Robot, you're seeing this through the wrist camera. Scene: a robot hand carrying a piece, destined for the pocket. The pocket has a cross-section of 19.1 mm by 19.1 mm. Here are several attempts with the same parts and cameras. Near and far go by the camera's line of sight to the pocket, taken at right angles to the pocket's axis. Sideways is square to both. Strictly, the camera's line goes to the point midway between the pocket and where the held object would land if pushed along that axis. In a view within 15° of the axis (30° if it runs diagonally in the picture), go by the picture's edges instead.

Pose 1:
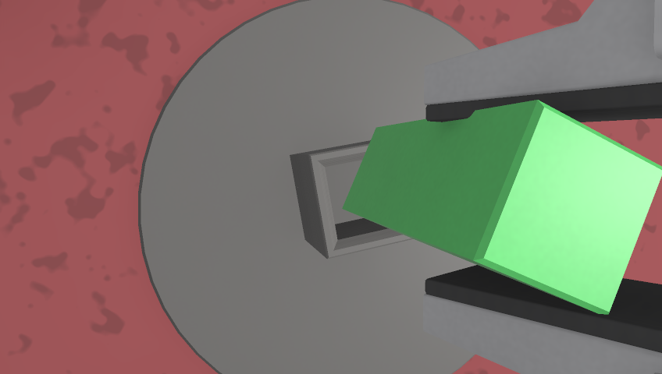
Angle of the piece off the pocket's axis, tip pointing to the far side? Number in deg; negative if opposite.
0
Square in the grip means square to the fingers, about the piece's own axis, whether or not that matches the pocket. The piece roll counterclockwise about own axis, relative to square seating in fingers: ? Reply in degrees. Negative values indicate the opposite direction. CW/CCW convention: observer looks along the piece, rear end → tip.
-24
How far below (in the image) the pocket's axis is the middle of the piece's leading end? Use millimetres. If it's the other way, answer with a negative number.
-4.0
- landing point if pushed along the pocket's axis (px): (358,179)

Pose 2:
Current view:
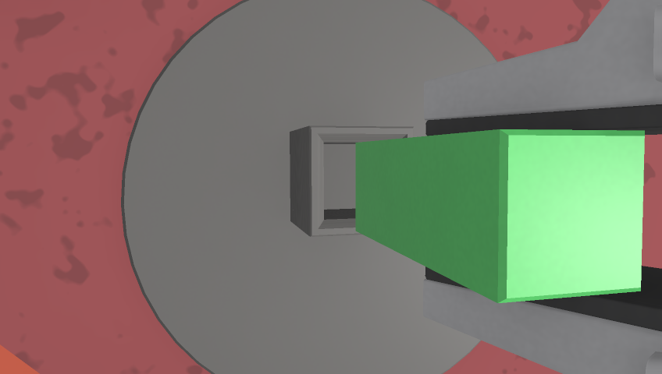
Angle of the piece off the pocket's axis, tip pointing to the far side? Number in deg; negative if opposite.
0
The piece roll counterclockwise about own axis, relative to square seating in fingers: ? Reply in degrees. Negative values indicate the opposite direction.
0
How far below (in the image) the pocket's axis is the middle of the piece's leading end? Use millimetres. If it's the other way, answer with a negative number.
0.0
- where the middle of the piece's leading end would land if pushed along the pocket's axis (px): (363,180)

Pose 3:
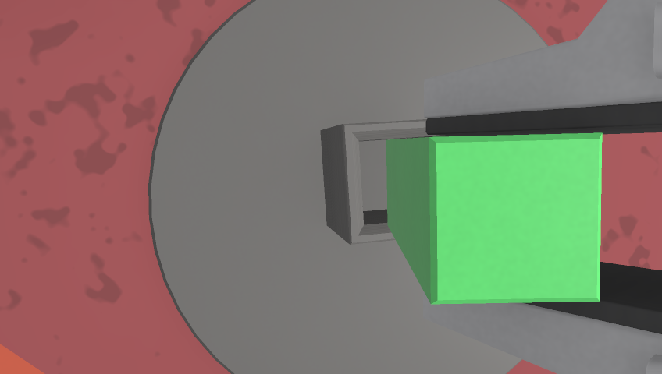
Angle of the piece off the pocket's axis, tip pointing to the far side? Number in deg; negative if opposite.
11
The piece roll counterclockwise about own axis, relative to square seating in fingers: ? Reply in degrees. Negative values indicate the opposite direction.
1
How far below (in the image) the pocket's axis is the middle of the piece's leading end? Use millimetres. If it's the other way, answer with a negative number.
-0.5
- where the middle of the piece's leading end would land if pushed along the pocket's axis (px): (412,179)

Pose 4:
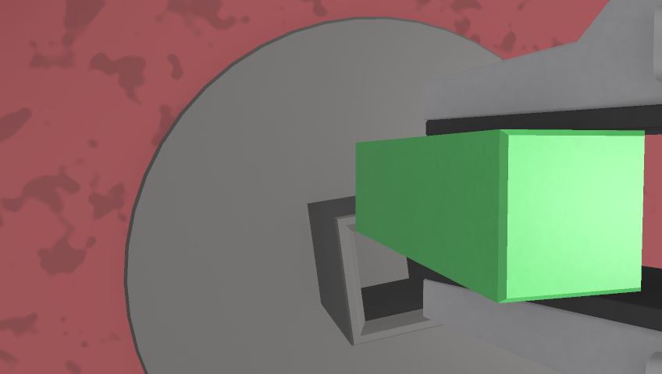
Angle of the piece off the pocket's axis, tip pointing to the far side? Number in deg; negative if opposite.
0
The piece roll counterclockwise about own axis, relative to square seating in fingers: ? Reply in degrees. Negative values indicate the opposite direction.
0
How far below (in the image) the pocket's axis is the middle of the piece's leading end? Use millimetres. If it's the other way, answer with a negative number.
-15.5
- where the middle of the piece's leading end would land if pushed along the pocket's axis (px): (394,185)

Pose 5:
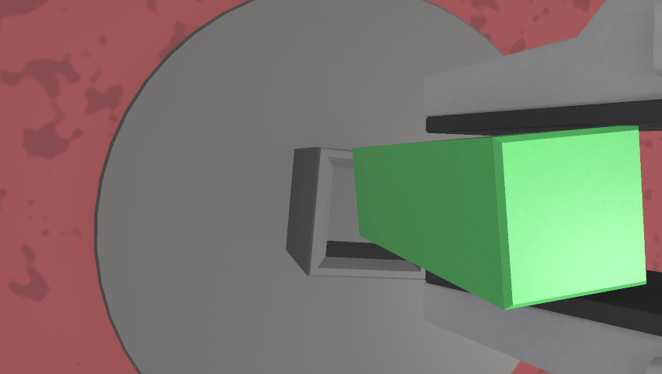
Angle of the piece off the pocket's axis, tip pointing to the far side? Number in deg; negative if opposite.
0
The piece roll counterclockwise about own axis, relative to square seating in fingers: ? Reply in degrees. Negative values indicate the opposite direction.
5
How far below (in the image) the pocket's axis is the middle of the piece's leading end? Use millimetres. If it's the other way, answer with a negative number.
-6.8
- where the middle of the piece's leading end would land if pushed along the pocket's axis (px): (388,185)

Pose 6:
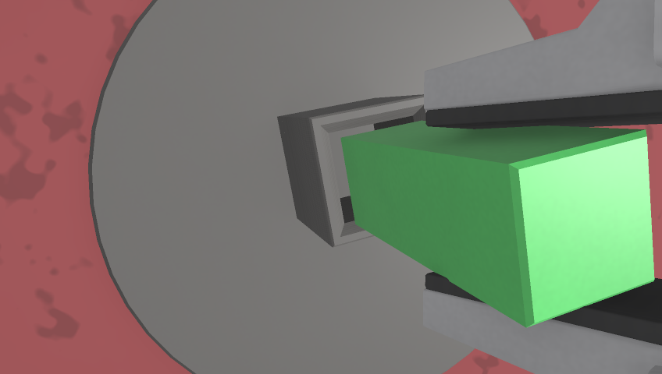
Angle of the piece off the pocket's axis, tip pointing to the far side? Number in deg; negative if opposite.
0
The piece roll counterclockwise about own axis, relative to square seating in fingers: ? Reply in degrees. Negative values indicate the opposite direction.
12
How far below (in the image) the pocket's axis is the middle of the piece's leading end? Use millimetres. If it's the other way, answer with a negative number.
0.1
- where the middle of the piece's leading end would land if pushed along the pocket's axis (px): (382,170)

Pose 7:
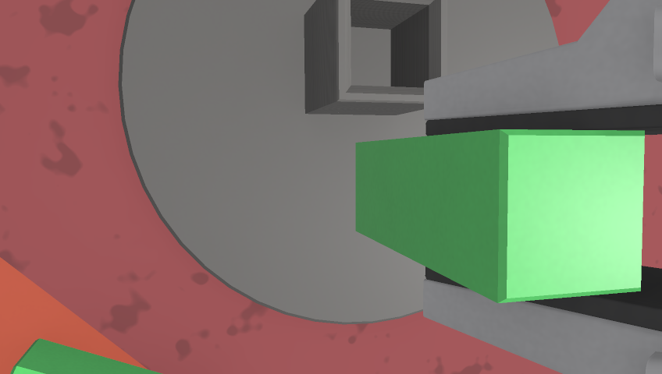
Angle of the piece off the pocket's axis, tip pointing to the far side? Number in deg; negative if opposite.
3
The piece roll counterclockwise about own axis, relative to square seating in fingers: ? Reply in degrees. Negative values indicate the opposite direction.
0
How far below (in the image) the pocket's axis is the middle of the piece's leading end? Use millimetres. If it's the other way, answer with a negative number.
29.7
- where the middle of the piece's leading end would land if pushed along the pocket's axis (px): (377,183)

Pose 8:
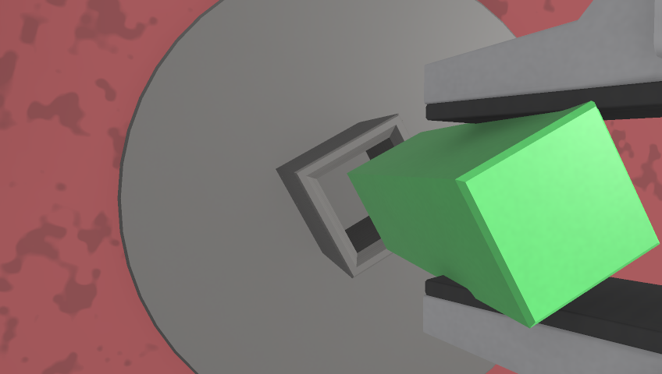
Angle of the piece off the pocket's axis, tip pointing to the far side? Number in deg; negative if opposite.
3
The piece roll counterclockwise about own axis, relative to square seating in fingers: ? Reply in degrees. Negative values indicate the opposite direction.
28
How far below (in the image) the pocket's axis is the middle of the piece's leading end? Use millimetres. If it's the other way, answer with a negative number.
-2.3
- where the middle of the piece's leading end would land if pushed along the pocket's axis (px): (388,187)
